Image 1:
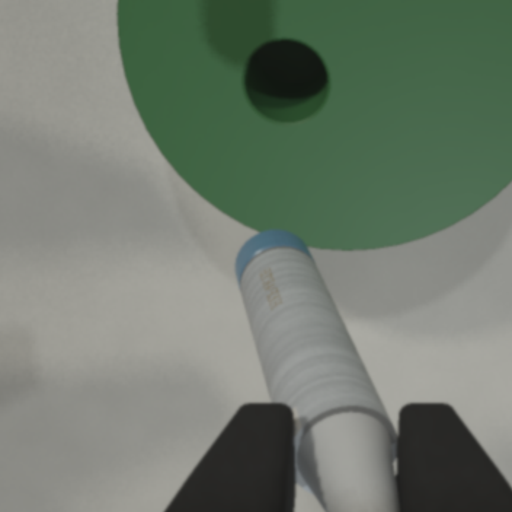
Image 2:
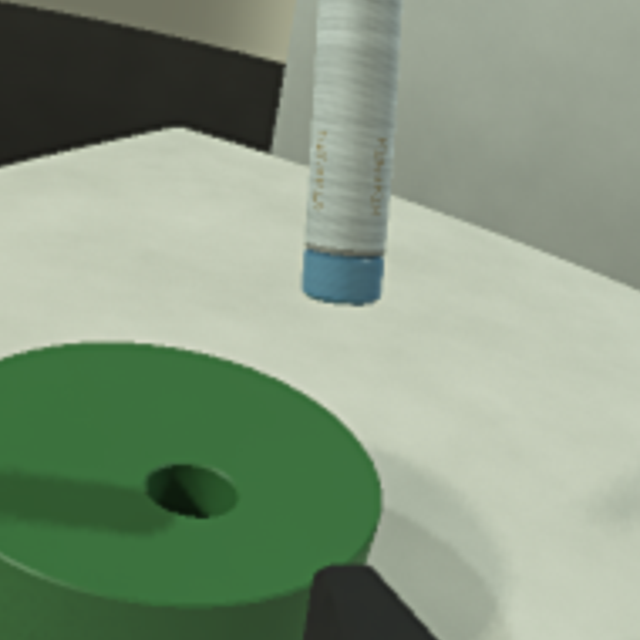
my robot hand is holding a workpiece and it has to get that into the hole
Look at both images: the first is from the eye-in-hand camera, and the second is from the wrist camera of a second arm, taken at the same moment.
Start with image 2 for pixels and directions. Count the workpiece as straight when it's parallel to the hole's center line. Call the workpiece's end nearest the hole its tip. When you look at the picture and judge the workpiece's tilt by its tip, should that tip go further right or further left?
The tip should go further left.
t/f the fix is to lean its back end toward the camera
true
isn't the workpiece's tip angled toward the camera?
yes
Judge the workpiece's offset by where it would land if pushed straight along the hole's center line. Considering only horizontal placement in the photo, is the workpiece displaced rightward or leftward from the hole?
It's displaced rightward.
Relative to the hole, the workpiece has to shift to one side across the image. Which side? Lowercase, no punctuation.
left
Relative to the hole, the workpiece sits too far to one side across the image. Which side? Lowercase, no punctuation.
right
